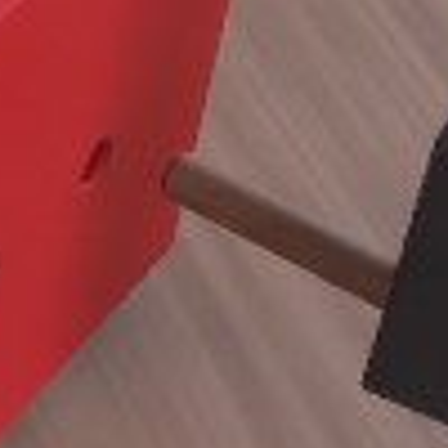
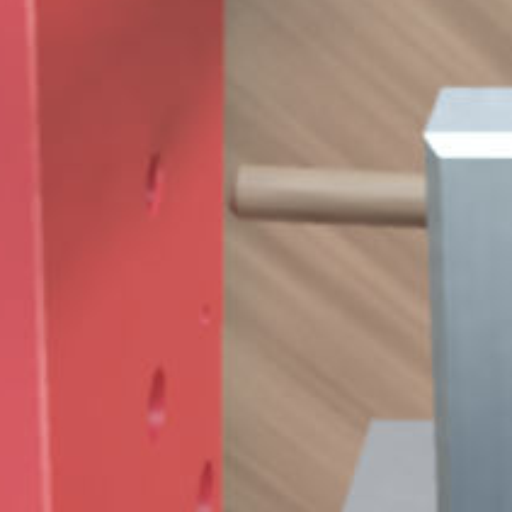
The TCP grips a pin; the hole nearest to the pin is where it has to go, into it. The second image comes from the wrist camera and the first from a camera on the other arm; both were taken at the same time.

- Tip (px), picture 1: (169, 171)
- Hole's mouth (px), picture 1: (96, 163)
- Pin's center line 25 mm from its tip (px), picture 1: (366, 273)
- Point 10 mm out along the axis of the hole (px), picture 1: (171, 200)
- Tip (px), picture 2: (231, 192)
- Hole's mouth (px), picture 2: (154, 184)
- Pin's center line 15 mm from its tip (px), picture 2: (378, 198)
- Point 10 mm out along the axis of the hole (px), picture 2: (250, 191)
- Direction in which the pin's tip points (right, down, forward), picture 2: [-1.00, -0.05, -0.03]
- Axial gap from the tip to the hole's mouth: 8.7 mm
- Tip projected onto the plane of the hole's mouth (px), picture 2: (147, 185)
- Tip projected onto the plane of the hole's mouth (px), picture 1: (104, 138)
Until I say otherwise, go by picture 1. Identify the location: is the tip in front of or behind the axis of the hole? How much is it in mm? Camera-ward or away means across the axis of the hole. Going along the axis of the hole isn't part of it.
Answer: In front, 1.5 mm
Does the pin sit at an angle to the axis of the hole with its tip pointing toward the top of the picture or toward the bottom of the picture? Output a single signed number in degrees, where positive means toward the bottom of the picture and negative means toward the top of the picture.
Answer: -1
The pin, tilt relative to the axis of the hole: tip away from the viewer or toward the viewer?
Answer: Toward
